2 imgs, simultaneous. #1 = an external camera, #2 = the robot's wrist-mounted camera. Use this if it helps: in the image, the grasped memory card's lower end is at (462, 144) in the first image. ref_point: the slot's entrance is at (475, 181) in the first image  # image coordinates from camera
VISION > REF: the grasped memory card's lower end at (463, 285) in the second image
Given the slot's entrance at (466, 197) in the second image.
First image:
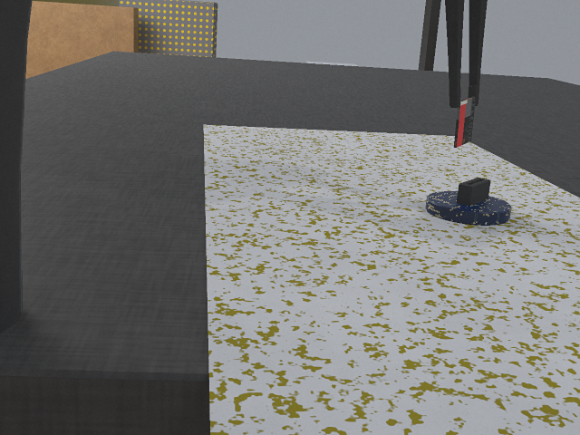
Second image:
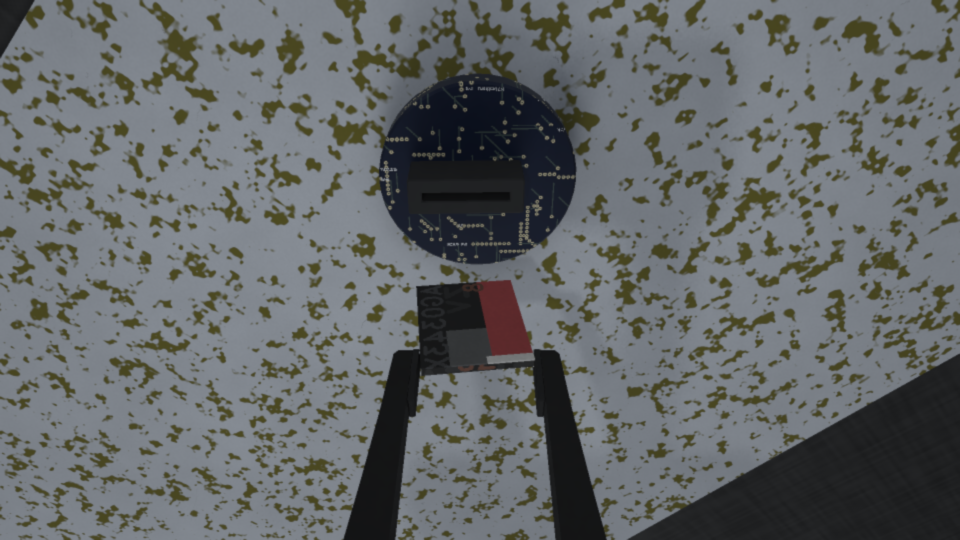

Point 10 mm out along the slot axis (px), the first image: (477, 167)
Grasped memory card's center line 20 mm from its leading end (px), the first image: (465, 116)
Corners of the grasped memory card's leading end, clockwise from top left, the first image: (453, 147), (468, 140), (471, 141), (456, 148)
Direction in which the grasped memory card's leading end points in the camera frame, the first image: [-0.01, 0.93, 0.36]
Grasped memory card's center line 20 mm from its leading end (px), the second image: (472, 333)
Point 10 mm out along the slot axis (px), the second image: (466, 213)
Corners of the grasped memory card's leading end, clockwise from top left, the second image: (416, 285), (510, 279), (510, 286), (416, 292)
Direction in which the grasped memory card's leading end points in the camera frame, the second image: [-0.12, -0.51, 0.85]
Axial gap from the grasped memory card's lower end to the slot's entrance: 24 mm
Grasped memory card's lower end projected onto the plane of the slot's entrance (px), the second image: (463, 239)
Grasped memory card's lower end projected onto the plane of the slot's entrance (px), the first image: (458, 178)
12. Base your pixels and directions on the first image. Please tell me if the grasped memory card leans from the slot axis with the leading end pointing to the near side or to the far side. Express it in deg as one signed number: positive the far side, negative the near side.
+5.4
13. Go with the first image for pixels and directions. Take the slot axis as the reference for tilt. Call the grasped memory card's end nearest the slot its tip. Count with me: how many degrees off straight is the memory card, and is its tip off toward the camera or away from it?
5.4 degrees, away from the camera.
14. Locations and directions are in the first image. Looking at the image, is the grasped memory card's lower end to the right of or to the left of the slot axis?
Left
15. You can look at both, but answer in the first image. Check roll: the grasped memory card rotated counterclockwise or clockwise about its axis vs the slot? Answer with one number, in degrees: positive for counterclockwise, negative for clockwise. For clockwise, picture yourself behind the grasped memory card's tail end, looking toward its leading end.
-0.1
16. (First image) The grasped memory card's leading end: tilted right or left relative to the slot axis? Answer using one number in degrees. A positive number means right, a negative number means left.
+1.7
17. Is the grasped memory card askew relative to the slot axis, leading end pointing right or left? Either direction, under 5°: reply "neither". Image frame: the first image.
neither
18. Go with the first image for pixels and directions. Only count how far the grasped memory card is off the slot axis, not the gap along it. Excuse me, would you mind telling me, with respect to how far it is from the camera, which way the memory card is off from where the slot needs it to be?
Too far from the camera
